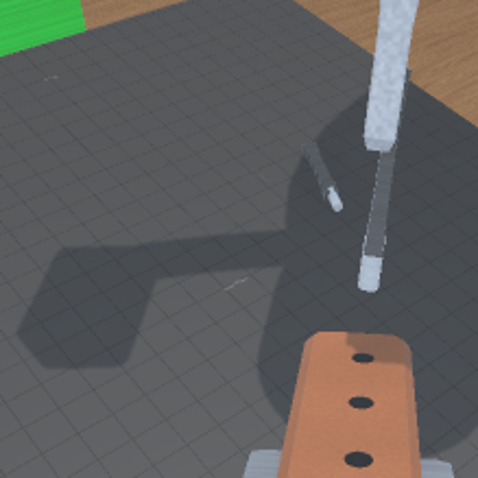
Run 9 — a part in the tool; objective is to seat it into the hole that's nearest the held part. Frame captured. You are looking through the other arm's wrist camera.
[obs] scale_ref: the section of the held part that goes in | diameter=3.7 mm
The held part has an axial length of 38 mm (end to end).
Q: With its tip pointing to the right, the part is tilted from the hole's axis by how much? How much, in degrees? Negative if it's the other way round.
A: -5
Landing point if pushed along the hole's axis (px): (363, 357)
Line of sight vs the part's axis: 72°
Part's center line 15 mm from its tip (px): (379, 206)
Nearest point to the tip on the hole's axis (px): (367, 288)
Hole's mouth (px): (363, 358)
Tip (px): (367, 287)
